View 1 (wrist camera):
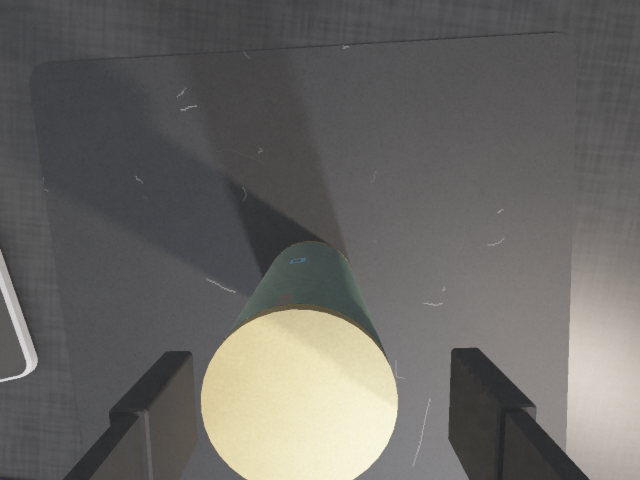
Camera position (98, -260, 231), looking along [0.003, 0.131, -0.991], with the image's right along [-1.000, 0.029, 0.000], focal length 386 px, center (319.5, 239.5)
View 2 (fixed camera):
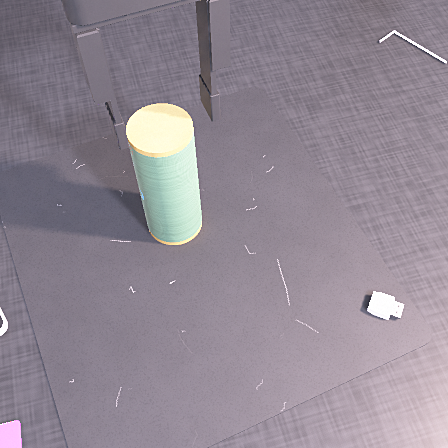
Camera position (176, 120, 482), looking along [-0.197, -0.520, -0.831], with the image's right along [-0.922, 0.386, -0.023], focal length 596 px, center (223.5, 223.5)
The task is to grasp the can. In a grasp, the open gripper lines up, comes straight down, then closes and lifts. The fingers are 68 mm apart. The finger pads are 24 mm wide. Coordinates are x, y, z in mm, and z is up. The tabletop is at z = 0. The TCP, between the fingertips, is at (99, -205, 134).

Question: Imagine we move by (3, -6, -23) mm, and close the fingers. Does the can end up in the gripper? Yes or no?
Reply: Yes

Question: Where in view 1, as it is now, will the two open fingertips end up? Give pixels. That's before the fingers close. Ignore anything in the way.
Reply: (207, 343) and (415, 341)
